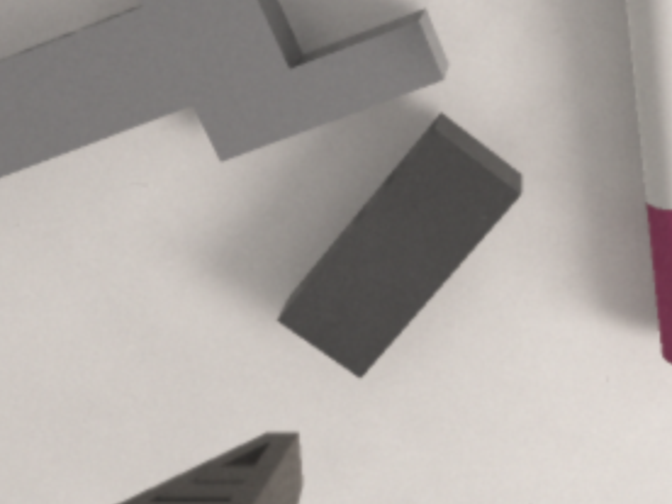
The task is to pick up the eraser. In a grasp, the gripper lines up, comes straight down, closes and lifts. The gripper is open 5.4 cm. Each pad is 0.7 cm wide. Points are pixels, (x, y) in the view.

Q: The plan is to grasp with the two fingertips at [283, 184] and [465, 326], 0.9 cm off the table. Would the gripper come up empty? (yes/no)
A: no
